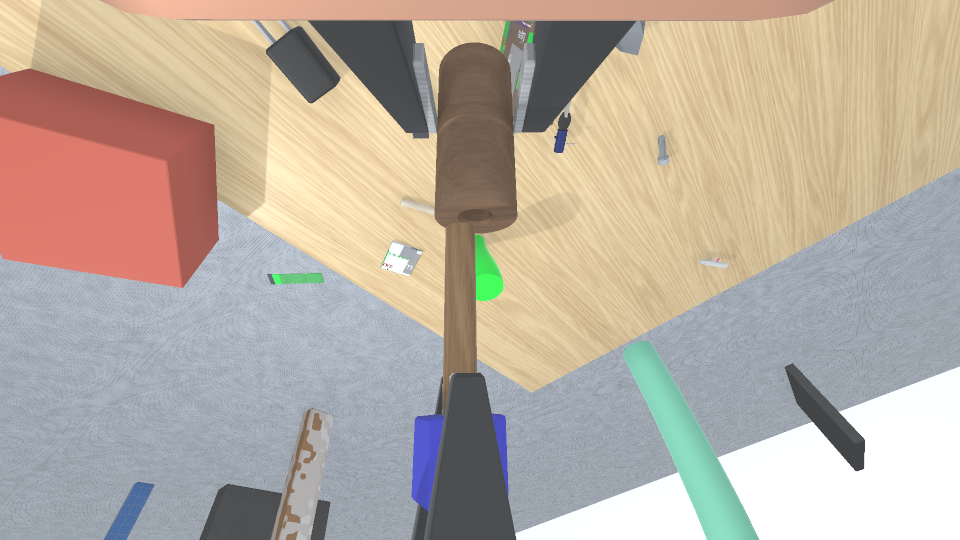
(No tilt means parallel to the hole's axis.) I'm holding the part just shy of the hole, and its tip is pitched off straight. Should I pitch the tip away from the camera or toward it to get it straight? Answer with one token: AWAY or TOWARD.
TOWARD
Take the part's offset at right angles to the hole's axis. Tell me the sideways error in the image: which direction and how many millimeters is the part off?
Left, 4 mm
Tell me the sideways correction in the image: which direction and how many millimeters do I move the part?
Right, 4 mm
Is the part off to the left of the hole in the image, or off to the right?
It's off to the left.
